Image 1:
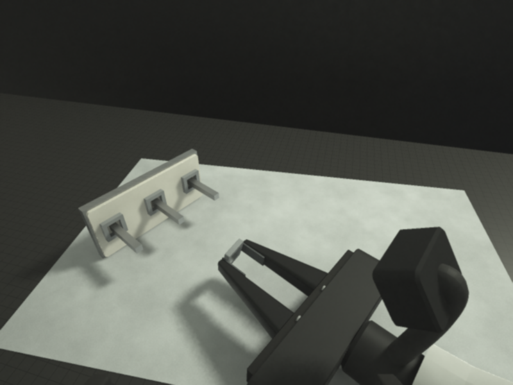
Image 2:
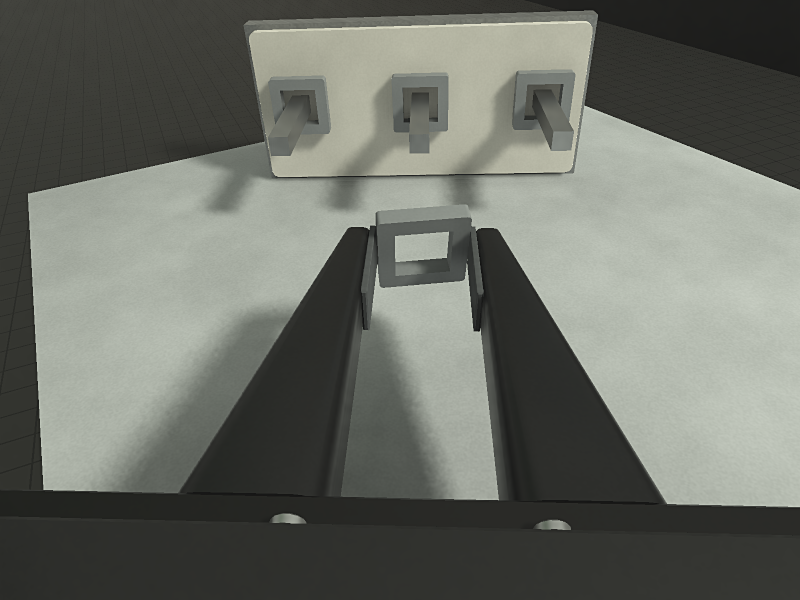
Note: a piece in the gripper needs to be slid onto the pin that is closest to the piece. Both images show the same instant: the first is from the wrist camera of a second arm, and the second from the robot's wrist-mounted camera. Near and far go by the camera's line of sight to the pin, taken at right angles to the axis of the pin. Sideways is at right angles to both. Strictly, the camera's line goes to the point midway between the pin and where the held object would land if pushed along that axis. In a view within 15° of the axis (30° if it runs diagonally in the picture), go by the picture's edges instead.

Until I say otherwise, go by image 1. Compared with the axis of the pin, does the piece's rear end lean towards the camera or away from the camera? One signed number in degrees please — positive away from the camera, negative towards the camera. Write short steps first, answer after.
Leading end at (230, 252)
10 mm back along its center line: (239, 259)
If it were straight, that would be at (238, 258)
The difference has a component of 1.4 px away from the camera
At about 0.51 px/mm, that's 1.4 / 0.51 = 2.7 mm
Its rear end leans asin(2.7 / 10) = 16° that way, so its leading end points towards the camera
Final answer: 16
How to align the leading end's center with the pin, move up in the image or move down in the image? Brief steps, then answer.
Leading end at (230, 252), pin at (181, 220)
Gap along the axis ≈ 67.2 mm
Pushed straight on, it lands at (182, 218)
Its miss has a component of 1.9 px up in the image
Scale that way ≈ 1.02 px/mm
Offset = 1.9 / 1.02 = 1.9 mm
Final answer: down
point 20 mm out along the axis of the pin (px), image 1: (194, 230)
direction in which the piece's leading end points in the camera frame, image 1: [-0.82, -0.50, 0.28]
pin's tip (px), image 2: (419, 144)
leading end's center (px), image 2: (420, 240)
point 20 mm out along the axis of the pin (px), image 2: (418, 168)
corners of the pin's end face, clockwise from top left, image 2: (409, 134), (429, 134), (429, 153), (409, 153)
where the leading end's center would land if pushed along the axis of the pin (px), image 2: (422, 139)
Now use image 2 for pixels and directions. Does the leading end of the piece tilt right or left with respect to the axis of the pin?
left
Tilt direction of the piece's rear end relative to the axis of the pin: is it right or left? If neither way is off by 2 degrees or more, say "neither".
right
